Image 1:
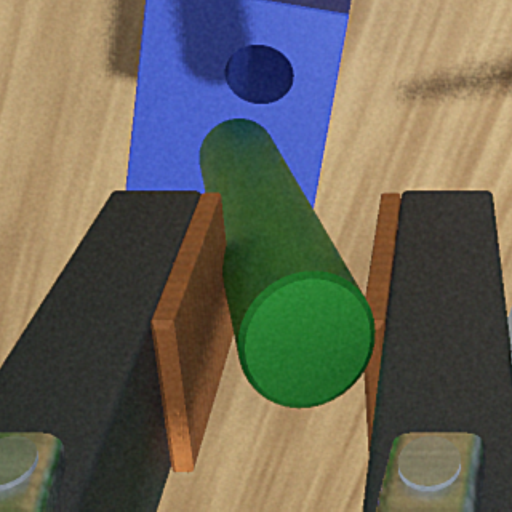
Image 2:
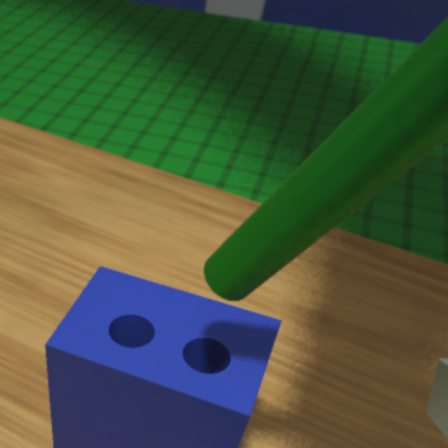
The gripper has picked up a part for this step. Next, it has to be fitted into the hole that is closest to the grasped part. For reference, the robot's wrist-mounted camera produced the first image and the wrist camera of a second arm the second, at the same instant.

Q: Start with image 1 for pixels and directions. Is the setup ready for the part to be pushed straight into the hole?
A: Not yet. Tilt the part's rear end 7 degrees left and 26 degrees away from the camera, pivoting on its tip. Then slide it straight in.
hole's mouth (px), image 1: (259, 74)
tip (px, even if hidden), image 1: (237, 155)
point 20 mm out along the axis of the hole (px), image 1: (241, 136)
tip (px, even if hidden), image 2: (226, 277)
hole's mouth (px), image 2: (206, 355)
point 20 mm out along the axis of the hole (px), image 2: (221, 295)
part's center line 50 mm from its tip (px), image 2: (424, 101)
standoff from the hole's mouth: 25.2 mm
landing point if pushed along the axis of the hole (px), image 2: (206, 355)
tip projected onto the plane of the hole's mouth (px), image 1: (260, 74)
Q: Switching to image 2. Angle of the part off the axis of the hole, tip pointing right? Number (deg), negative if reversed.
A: -23
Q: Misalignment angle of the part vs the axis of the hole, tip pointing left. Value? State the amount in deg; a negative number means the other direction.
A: 23
